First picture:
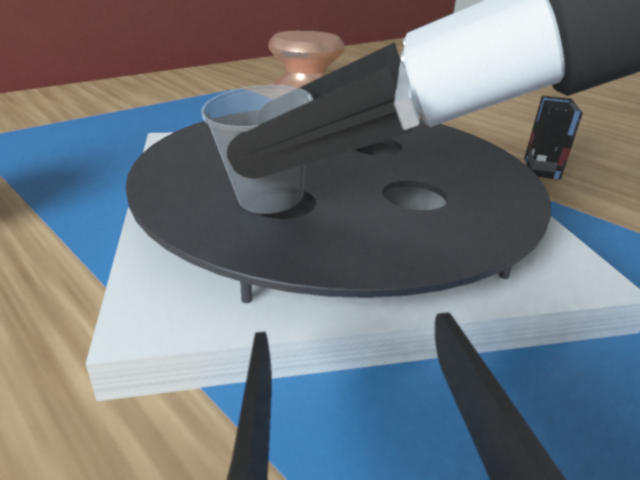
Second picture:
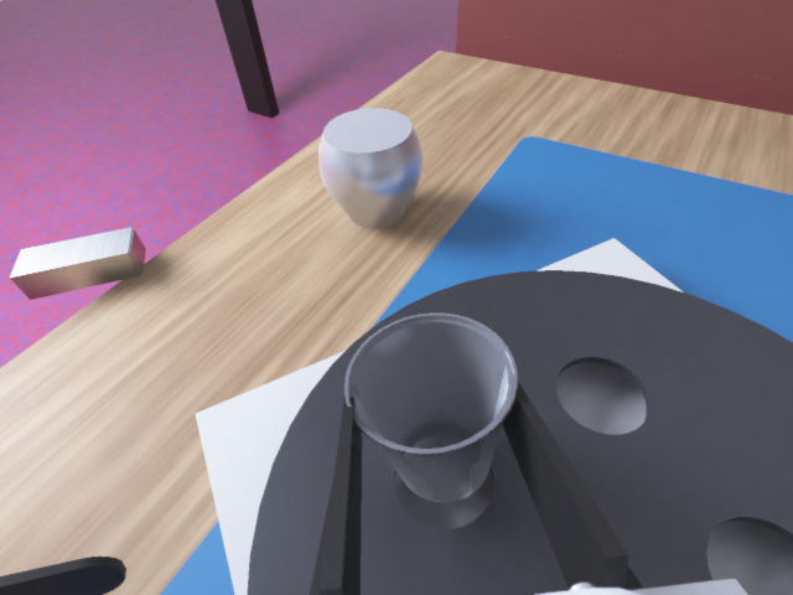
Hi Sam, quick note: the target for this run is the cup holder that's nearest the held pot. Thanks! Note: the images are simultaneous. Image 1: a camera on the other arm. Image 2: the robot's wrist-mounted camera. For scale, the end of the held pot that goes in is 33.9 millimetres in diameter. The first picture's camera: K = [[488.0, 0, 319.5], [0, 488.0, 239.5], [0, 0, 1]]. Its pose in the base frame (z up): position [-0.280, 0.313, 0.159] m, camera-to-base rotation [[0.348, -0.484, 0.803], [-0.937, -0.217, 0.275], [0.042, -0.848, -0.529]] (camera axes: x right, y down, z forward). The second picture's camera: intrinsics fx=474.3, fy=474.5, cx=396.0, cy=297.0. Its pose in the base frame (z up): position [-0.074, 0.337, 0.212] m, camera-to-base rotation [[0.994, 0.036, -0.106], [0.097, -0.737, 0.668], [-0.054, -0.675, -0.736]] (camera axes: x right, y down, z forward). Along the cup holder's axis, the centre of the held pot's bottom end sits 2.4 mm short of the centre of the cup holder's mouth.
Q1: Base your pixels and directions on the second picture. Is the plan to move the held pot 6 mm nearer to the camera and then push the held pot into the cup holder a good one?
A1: Not yet. Tilt the held pot's top 7 deg to the right and 4 deg nearer to the camera, pivoting on its bottom. Then make that move, and slide it straight in.
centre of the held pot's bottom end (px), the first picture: (271, 195)
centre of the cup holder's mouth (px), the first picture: (282, 201)
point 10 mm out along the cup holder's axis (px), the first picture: (282, 184)
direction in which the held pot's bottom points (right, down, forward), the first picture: [0.07, 0.80, 0.59]
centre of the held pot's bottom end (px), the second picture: (443, 457)
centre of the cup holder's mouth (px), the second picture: (443, 476)
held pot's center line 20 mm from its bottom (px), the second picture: (438, 427)
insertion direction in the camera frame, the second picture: [0.05, 0.67, 0.74]
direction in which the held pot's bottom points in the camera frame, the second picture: [0.16, 0.73, 0.67]
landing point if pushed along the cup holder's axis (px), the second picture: (443, 459)
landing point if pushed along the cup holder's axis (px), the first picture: (271, 199)
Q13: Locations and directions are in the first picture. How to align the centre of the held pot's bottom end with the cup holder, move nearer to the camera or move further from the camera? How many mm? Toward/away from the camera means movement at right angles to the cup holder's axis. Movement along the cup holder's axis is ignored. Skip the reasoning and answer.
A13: 2 mm nearer
